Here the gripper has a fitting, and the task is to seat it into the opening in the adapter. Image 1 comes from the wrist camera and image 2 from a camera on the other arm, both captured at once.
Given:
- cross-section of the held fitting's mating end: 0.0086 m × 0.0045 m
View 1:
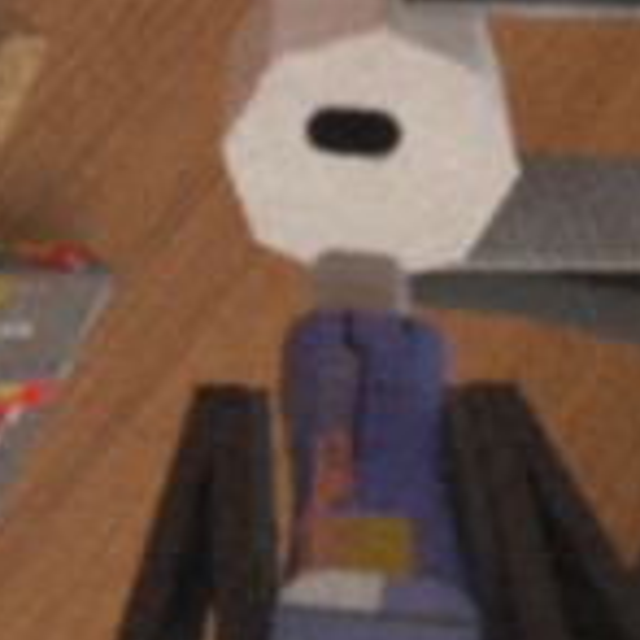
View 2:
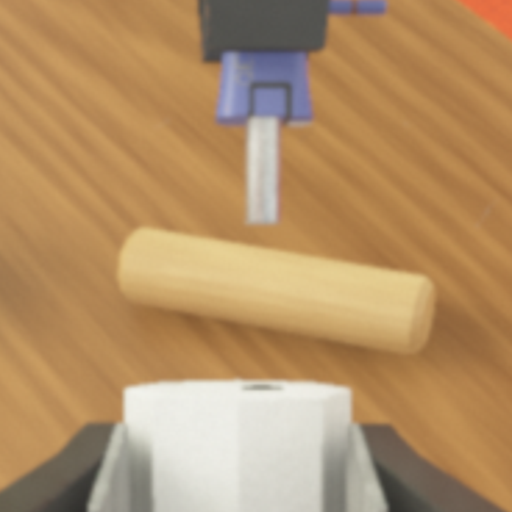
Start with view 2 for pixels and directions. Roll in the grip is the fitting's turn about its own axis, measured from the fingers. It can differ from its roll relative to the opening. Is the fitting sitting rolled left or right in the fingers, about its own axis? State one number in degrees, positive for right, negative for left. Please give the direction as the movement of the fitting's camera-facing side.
-3.8
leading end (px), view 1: (358, 271)
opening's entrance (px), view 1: (353, 132)
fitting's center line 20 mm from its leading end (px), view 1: (364, 437)
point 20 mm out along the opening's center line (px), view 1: (357, 258)
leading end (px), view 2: (263, 223)
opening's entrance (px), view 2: (262, 387)
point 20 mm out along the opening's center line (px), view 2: (262, 237)
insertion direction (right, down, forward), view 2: [0.00, 0.99, 0.15]
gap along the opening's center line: 21.9 mm
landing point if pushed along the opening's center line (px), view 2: (262, 387)
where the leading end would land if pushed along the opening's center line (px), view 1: (353, 131)
